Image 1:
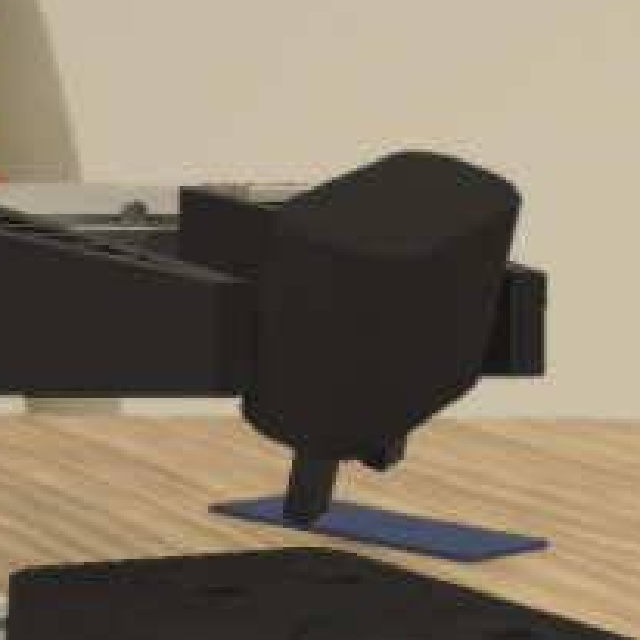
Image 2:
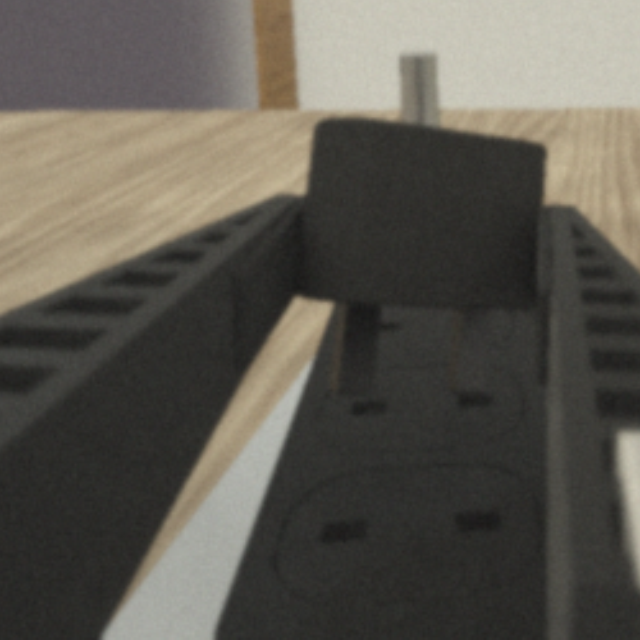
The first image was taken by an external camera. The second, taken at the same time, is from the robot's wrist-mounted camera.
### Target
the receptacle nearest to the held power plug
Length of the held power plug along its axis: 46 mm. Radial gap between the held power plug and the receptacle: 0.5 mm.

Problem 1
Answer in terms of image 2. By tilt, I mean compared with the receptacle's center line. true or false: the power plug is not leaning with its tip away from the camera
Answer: true
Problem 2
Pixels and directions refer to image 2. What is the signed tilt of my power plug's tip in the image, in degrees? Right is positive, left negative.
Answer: -8°
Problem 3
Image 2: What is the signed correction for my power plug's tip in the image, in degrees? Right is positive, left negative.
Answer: 8°
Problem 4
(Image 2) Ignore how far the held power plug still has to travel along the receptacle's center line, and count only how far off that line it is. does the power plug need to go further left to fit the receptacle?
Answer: yes
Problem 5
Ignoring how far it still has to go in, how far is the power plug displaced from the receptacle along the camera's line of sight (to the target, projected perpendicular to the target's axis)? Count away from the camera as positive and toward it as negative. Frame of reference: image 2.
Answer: +12 mm
